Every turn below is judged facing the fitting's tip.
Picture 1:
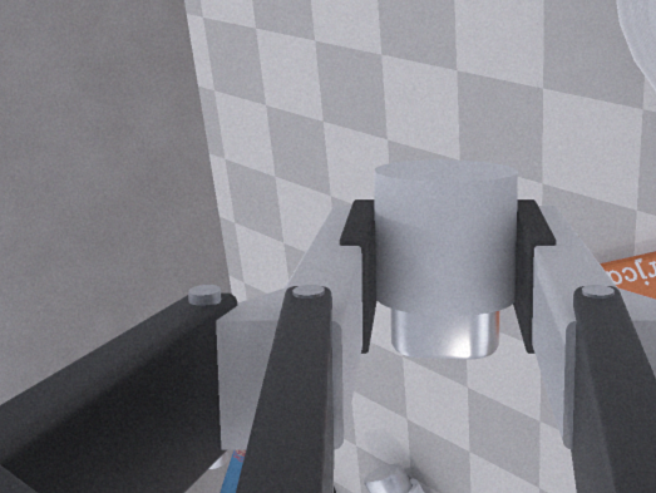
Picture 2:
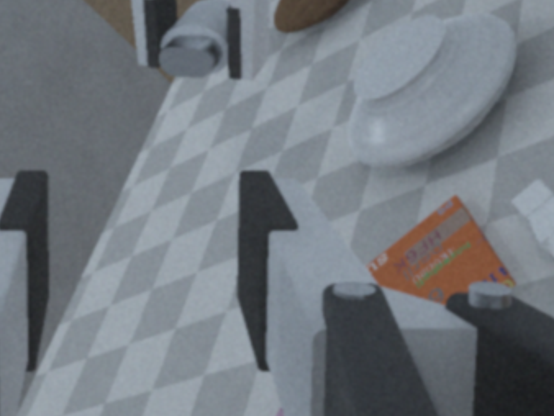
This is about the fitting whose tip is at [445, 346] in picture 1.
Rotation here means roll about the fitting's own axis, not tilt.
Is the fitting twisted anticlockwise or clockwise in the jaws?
anticlockwise
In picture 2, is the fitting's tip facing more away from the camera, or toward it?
toward
